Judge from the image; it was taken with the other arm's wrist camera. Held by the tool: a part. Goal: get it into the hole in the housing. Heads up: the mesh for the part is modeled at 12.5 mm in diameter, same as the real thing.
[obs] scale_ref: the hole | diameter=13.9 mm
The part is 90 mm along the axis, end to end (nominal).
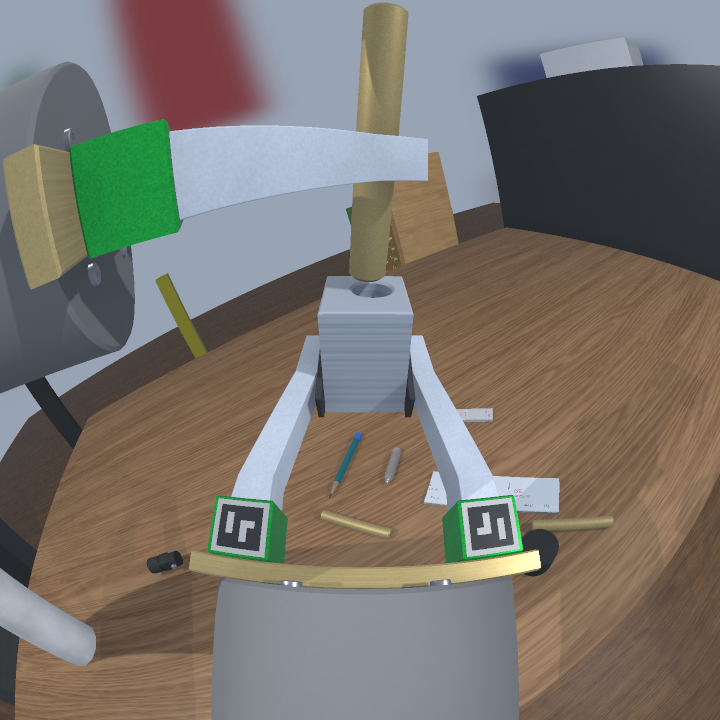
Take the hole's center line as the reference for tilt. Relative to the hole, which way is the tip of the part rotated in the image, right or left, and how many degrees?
Left, 3 degrees

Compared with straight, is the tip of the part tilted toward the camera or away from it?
The tip is tilted 5° away from the camera.

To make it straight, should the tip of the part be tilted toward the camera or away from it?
The tip should be tilted 5° toward the camera.
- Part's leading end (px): (367, 275)
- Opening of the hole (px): (372, 288)
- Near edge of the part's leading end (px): (366, 282)
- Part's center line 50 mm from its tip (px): (377, 129)
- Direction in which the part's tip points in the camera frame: [-0.05, 0.76, 0.65]
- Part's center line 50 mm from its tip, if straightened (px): (367, 129)
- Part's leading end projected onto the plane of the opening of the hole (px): (366, 285)
